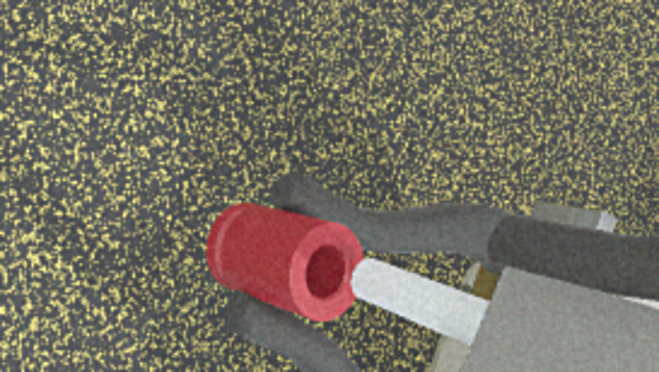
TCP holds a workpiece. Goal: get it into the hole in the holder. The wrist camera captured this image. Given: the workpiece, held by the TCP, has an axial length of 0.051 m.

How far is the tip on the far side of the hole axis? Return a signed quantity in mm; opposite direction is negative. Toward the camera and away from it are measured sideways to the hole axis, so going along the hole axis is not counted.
+5.2
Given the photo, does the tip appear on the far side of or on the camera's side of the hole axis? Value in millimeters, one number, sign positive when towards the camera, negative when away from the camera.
-5.2
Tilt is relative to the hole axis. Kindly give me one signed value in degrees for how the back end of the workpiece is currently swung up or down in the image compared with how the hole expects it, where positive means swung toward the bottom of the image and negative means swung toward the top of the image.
+4°
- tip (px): (364, 277)
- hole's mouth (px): (327, 272)
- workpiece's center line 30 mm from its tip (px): (529, 343)
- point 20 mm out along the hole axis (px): (426, 302)
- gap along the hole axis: 3.1 mm
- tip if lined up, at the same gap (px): (341, 276)
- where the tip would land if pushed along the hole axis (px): (349, 273)
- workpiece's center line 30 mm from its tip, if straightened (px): (532, 326)
